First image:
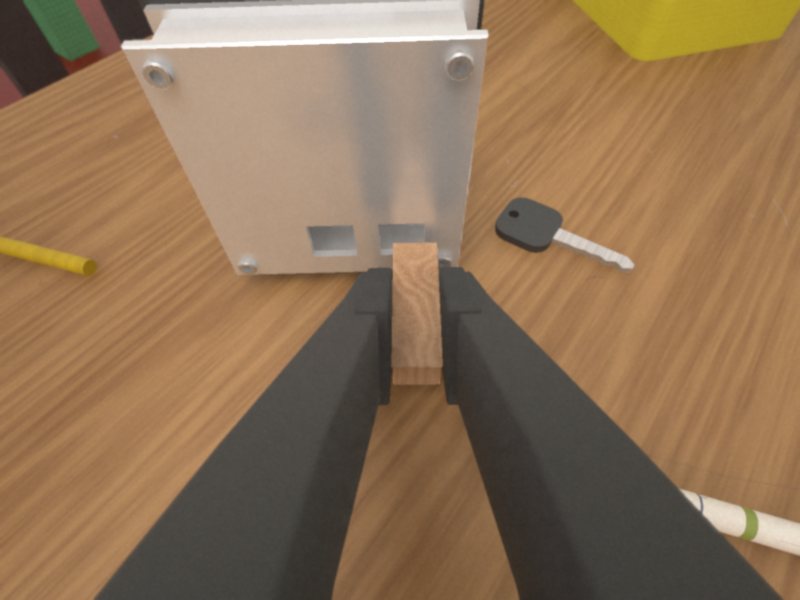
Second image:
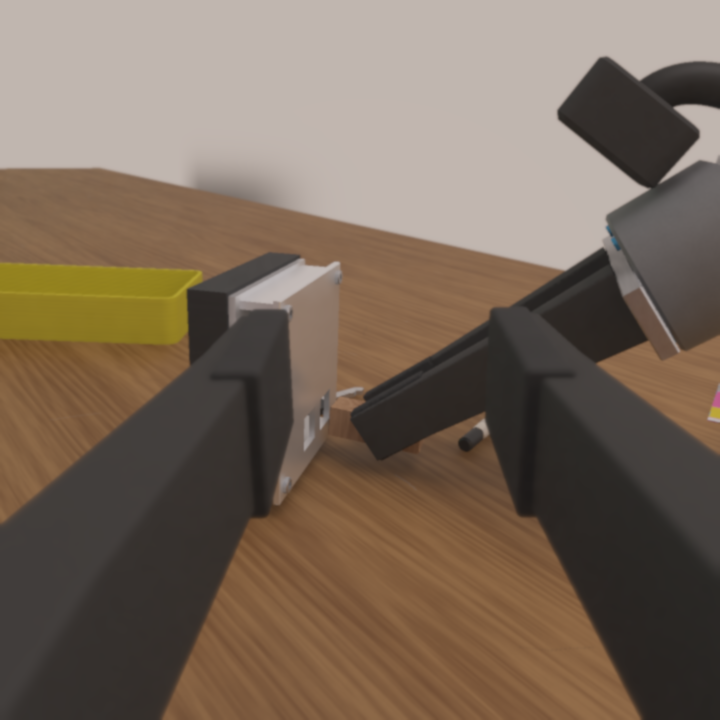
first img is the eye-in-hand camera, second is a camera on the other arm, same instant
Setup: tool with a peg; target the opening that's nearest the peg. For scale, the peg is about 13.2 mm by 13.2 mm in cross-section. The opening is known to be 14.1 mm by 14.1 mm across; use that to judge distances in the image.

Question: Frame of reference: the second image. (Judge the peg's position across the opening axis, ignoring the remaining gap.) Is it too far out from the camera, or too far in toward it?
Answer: Too far out from the camera, 5 mm.
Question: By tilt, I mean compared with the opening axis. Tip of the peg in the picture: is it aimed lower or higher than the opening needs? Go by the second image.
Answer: higher
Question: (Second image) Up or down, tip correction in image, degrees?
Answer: Down 4°
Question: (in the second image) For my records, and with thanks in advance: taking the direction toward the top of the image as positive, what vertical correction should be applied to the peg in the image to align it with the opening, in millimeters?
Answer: +2 mm
